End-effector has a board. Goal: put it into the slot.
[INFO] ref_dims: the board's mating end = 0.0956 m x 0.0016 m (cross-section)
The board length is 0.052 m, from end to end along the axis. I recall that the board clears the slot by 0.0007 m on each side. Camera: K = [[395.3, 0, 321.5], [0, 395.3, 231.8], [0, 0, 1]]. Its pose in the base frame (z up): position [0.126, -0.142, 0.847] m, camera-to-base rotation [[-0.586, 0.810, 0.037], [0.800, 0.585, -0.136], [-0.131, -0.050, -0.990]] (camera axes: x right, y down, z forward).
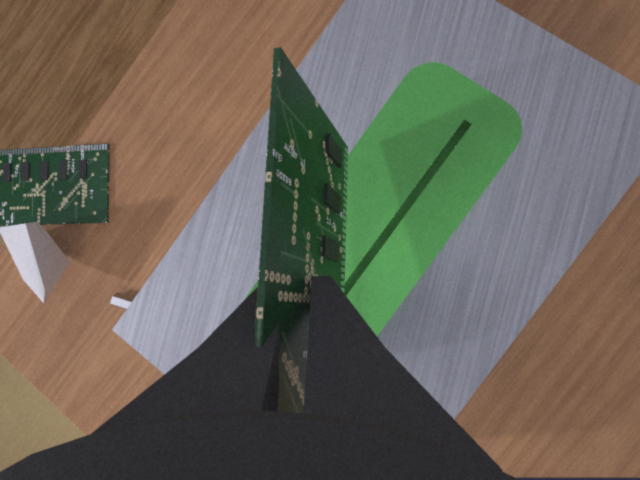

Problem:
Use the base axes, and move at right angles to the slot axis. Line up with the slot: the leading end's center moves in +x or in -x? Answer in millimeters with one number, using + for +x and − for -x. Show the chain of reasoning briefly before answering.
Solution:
Move right ≈ 12.0 mm, along [-0.59, 0.81, 0.00]
Move down in the image ≈ -17.1 mm, along [0.81, 0.59, 0.00]
x: 12.0 × -0.59 + -17.1 × 0.81 = -20.9 mm
Final answer: -20.9
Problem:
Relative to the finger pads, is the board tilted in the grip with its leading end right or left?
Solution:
right
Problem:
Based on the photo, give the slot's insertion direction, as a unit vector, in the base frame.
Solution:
[0.00, 0.00, -1.00]
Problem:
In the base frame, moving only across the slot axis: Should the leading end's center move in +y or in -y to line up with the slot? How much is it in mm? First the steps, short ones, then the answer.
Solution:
Move right ≈ 12.0 mm, along [-0.59, 0.81, 0.00]
Move down in the image ≈ -17.1 mm, along [0.81, 0.59, 0.00]
y: 12.0 × 0.81 + -17.1 × 0.59 = -0.4 mm
Final answer: -y, 0.4 mm
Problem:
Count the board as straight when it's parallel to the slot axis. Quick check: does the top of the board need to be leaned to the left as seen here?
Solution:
No.
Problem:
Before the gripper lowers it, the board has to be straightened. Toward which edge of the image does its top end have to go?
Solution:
Right
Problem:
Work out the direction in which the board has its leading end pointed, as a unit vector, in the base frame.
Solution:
[0.00, 0.25, -0.97]
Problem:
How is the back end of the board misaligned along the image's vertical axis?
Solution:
Tilted up
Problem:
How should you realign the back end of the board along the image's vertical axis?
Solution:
Tilt it down
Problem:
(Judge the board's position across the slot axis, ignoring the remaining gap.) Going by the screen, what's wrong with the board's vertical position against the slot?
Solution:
It's low
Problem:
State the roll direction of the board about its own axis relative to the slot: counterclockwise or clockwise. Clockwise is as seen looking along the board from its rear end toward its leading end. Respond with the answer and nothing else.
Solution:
counterclockwise
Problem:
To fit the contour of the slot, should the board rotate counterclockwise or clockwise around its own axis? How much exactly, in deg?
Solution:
clockwise, 36 degrees
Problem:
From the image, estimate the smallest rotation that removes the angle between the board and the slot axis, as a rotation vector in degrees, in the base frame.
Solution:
[-14, 0, 0]
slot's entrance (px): [381, 240]
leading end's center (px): [341, 296]
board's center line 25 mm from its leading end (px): [313, 291]
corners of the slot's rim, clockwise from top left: [462, 122], [469, 127], [301, 356], [294, 351]
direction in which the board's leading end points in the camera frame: [0.32, 0.19, 0.93]
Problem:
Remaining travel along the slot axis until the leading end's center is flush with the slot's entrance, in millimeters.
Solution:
Hard to tell when looking along the axis: roughly 2 to 17 mm. A look from the side would help.
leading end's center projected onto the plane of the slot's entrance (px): [345, 291]
